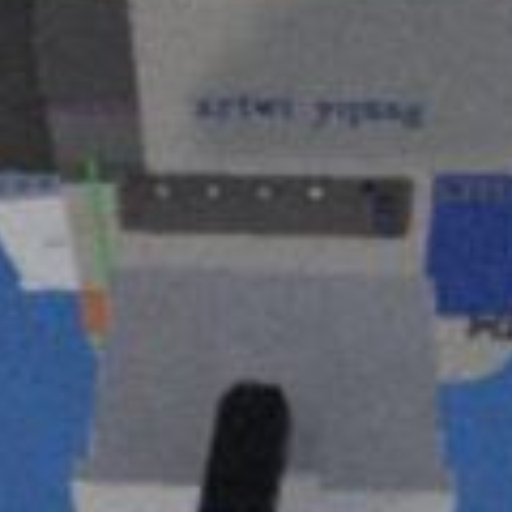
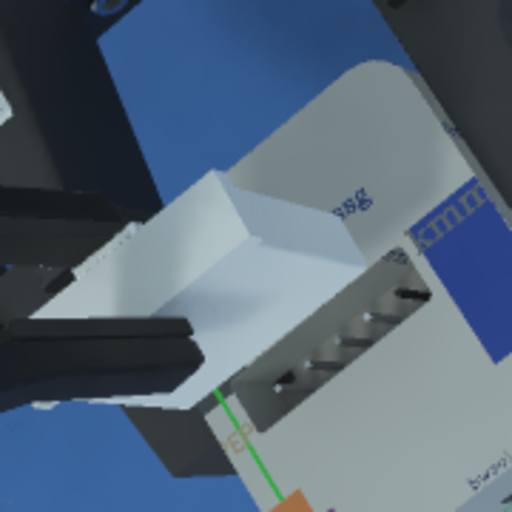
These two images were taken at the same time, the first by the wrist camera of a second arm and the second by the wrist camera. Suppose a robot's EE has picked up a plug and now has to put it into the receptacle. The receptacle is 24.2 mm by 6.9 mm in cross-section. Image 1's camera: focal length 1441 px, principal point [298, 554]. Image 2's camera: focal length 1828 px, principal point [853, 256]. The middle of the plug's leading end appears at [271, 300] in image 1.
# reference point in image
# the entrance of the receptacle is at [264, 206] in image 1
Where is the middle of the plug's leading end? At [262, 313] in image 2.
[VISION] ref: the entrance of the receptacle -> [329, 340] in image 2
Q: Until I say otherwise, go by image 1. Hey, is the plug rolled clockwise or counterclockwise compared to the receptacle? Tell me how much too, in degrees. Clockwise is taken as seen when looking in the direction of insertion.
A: Clockwise, 1°
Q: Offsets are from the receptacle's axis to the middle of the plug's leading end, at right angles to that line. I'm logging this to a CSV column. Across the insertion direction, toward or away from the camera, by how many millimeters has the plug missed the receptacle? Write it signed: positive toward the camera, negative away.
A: 2.0
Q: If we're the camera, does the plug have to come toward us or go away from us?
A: away from us
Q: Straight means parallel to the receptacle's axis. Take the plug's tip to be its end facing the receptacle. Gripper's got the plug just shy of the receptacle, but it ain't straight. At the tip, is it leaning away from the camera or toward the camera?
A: Away
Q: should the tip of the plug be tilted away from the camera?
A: no
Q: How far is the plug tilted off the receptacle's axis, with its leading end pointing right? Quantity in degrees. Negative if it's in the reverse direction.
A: 0
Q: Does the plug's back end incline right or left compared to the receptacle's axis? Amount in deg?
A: 0°
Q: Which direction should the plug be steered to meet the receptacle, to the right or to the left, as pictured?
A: It should be steered to the left.
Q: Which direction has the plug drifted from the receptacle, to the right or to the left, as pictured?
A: It has drifted to the right.
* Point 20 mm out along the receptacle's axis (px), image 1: [257, 402]
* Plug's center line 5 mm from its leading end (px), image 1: [270, 349]
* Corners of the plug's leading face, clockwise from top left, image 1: [110, 262], [434, 273], [424, 335], [117, 325]
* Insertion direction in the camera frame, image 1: [0.02, -0.86, 0.52]
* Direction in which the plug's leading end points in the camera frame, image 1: [0.02, -0.83, 0.56]
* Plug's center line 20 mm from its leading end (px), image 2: [126, 290]
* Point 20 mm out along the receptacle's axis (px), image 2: [215, 330]
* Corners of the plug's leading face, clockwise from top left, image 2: [157, 356], [338, 212], [371, 268], [187, 412]
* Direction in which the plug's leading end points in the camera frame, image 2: [0.28, 0.13, 0.95]
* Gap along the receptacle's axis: 11.7 mm
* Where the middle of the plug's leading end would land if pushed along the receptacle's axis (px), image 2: [326, 319]
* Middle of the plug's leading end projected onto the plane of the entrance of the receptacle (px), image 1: [275, 188]
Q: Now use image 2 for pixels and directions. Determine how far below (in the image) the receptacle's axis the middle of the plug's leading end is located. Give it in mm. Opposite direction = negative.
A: -2.1
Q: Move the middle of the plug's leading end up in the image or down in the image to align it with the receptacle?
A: Down
